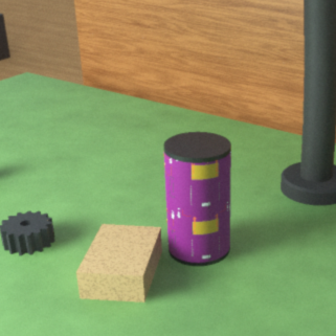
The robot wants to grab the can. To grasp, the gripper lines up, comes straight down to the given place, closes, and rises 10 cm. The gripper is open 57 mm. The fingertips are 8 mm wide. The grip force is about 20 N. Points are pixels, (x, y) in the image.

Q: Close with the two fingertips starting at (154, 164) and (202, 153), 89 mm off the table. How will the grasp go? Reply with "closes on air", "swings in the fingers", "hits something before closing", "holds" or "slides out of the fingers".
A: closes on air
